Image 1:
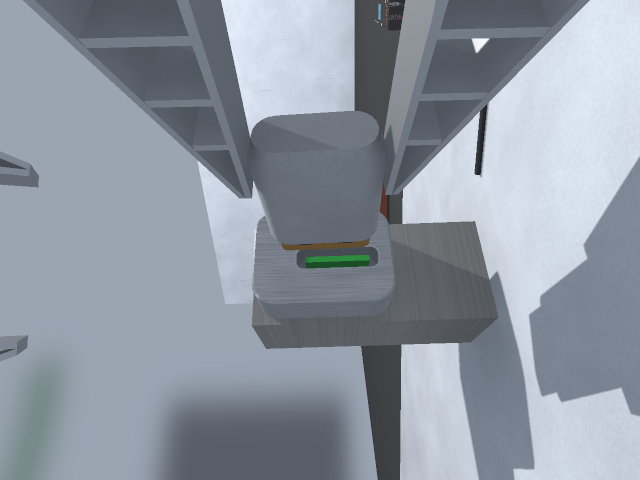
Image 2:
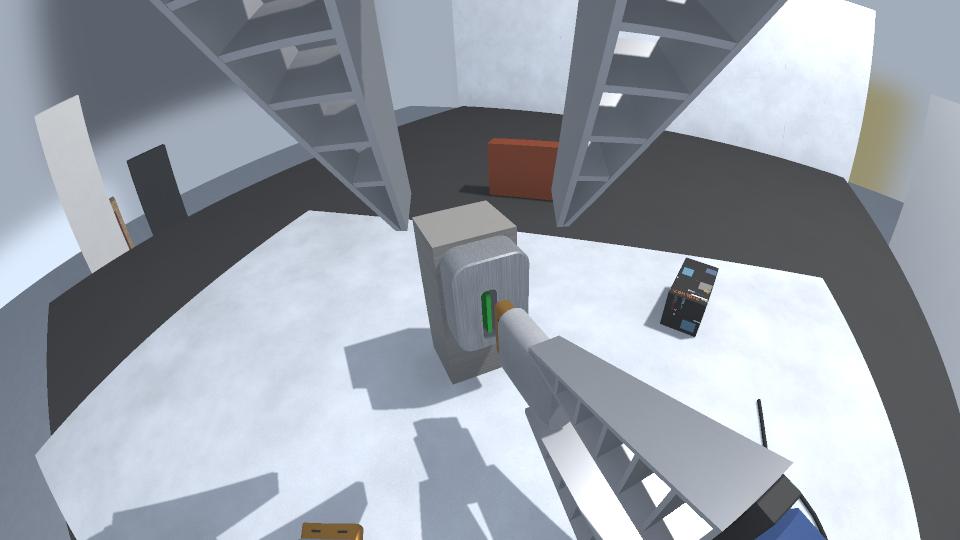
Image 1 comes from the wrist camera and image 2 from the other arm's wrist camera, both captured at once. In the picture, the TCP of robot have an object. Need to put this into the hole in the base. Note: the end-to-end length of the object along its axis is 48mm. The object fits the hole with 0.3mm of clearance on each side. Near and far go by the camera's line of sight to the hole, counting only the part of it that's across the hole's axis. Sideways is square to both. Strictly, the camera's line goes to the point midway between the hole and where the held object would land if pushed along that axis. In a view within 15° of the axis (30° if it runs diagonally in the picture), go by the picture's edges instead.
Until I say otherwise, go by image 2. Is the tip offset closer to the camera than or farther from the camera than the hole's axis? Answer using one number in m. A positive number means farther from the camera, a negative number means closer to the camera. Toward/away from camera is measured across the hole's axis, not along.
-0.0036
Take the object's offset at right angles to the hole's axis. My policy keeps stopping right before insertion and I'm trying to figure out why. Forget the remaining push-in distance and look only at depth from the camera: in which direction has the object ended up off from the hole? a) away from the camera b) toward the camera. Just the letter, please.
b
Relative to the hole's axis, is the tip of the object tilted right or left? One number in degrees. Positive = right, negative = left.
-0.9
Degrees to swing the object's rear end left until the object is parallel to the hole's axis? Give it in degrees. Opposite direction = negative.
0.9
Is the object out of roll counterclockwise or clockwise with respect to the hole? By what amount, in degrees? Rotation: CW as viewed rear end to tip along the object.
0.0°
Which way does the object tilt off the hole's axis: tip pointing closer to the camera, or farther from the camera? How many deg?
farther, 1.1°
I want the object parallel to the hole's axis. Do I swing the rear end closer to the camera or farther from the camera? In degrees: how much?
farther, 1.1°
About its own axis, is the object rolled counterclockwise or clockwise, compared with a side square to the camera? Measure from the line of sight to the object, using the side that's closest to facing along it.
clockwise
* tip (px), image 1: (325, 239)
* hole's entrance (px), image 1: (337, 257)
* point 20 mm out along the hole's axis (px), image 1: (337, 228)
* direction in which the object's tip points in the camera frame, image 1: [0.06, 0.49, 0.87]
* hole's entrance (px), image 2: (490, 315)
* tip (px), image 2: (502, 327)
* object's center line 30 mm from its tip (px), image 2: (538, 372)
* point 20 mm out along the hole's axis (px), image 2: (509, 342)
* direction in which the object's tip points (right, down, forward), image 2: [-0.41, -0.47, 0.79]
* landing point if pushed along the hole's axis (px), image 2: (489, 309)
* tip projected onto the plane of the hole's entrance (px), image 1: (326, 258)
